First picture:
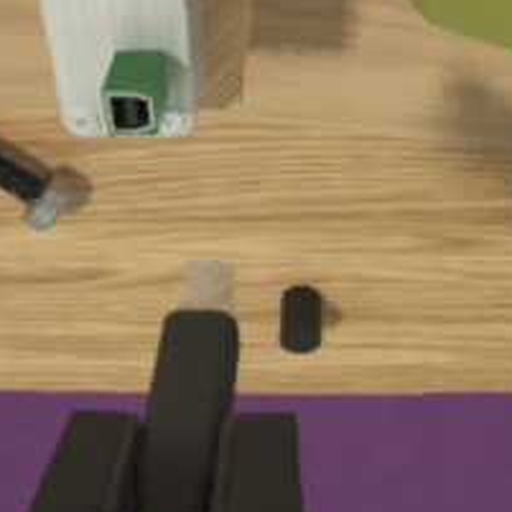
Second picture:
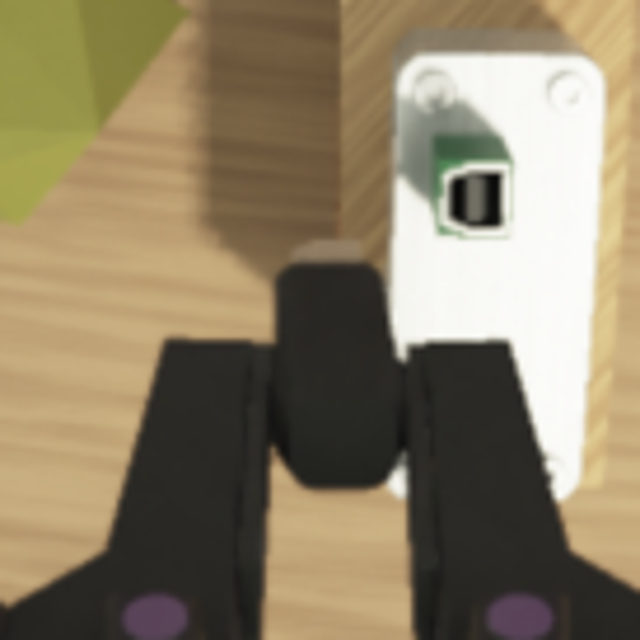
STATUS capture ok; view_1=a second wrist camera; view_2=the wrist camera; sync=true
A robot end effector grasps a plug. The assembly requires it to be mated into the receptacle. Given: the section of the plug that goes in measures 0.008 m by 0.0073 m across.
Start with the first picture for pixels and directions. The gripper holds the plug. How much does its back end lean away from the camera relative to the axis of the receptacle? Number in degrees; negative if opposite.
1
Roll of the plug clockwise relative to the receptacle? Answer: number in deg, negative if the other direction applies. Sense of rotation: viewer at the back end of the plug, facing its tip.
-1
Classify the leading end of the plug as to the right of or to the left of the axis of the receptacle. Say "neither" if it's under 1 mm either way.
right
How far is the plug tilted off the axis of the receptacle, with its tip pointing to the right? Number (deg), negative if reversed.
2
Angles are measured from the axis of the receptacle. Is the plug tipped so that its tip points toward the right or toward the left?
Its tip points toward the right.
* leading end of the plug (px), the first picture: [212, 275]
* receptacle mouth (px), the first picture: [130, 112]
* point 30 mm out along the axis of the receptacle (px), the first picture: [102, 213]
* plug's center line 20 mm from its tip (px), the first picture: [196, 372]
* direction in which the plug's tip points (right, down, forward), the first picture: [0.04, -0.75, 0.66]
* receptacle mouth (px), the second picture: [475, 199]
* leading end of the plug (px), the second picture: [325, 273]
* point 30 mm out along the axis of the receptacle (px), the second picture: [496, 268]
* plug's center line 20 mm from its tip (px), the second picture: [331, 336]
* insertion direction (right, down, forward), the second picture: [0.00, -0.15, 0.99]
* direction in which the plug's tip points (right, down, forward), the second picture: [-0.04, -0.14, 0.99]
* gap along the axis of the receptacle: 41.9 mm
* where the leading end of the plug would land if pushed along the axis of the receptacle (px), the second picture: [327, 176]
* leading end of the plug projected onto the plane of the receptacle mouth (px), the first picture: [232, 124]
